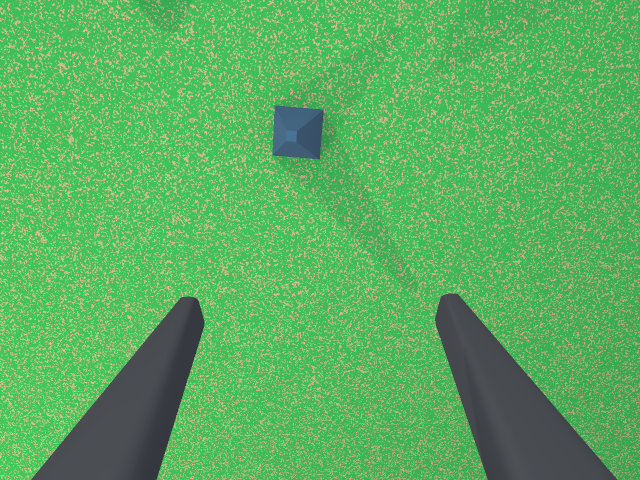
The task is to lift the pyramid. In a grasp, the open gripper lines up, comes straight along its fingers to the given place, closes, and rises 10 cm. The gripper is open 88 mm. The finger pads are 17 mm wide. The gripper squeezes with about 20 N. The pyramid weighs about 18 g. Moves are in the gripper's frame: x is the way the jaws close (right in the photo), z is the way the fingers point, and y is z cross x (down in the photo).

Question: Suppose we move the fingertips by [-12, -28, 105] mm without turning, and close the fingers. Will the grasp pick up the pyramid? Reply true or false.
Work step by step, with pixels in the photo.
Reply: Open fingertips: [216, 132] and [376, 130]
Their height above the table: 25 mm
Way in: clear.
The fingers overlap it by 32 mm from their tips.
Width at the pads: 19 mm
Once gripped, the pads press on it about 15° from head-on.
Weight: about 18 g
Center of mass: [296, 133]
The pads can hold that.
Answer: true

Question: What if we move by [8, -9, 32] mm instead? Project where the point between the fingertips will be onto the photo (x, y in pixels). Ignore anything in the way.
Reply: [338, 237]

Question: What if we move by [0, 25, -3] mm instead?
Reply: [320, 357]

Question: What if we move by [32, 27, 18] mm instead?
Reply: [389, 320]
